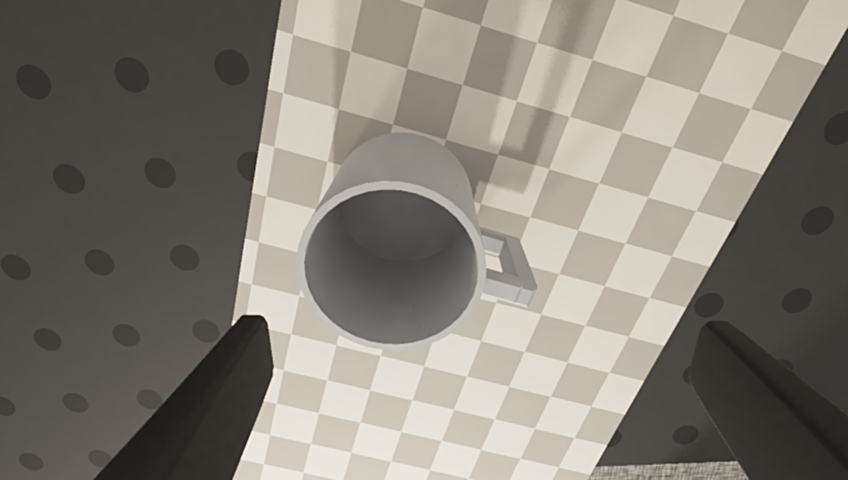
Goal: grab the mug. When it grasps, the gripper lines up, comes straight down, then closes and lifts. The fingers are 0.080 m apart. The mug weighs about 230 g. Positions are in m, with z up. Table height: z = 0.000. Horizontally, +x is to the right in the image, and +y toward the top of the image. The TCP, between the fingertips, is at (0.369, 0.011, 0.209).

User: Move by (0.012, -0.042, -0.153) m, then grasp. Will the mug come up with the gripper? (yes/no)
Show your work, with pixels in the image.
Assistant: Open fingertips: (393, 231) and (555, 233)
Their height above the table: 0.056 m
Way in: clear.
The fingers overlap it by 0.035 m from their tips.
Width at the pads: 0.005 m
Once gripped, the pads press on it head-on.
Weight: about 230 g
Center of mass: (409, 229), 0.034 m horizontally from the middle of where it's gripped
The pads can hold that.
Answer: yes

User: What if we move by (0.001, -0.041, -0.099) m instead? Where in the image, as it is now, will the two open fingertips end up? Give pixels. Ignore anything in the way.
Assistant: (357, 282) and (558, 285)

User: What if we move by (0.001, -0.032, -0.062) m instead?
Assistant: (339, 314) and (585, 317)

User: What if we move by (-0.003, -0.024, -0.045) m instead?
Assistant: (315, 321) and (592, 325)

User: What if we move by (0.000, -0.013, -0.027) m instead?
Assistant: (308, 323) and (632, 328)
